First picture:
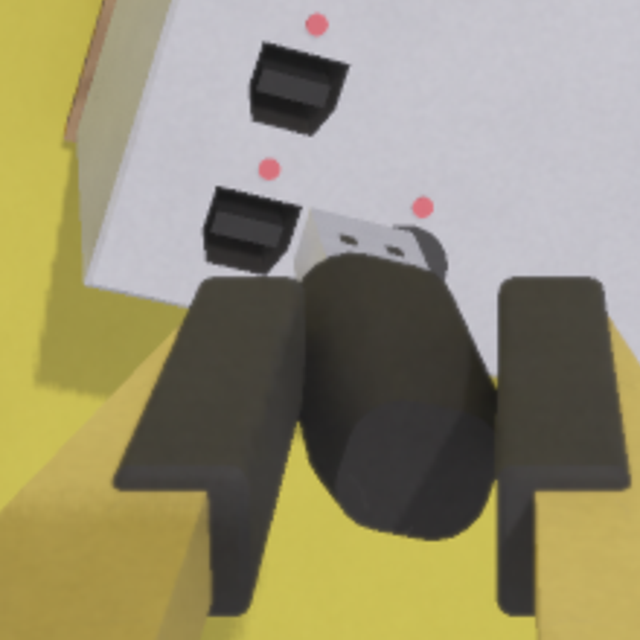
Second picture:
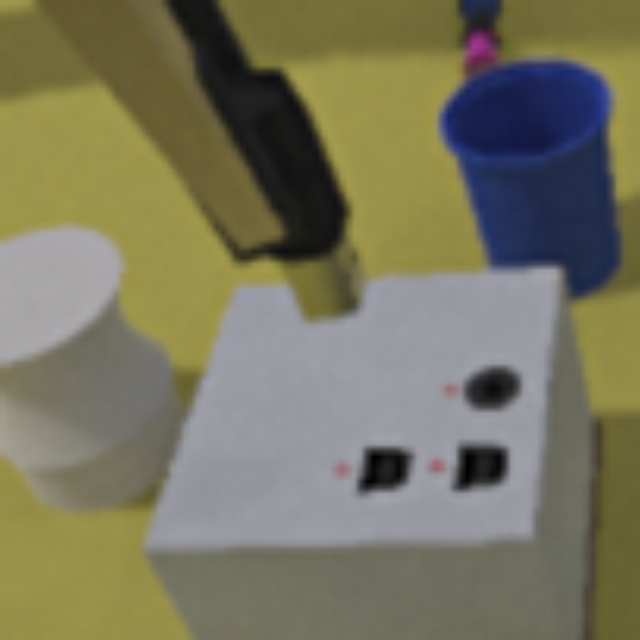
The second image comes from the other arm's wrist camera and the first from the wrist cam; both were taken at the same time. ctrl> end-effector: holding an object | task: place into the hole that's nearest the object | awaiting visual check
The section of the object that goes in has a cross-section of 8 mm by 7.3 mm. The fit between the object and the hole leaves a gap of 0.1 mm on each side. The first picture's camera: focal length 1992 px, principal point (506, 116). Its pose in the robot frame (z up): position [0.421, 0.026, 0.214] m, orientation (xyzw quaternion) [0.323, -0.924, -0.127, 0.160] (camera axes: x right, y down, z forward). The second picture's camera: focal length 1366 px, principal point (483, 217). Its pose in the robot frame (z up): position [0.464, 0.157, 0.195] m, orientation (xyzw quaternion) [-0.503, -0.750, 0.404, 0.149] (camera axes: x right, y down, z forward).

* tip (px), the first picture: (347, 263)
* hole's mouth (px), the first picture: (294, 91)
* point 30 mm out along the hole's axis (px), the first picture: (340, 219)
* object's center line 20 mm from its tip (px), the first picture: (384, 372)
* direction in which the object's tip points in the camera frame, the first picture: [-0.20, -0.29, 0.94]
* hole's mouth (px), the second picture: (385, 469)
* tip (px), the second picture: (338, 299)
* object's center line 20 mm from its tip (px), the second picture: (288, 185)
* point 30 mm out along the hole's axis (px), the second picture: (333, 325)
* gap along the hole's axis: 0.0344 m
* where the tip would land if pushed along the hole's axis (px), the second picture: (397, 466)
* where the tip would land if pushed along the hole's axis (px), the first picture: (293, 109)
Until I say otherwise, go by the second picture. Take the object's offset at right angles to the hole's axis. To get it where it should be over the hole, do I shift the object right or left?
left
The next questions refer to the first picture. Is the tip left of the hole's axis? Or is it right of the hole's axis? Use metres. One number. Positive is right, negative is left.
-0.0006
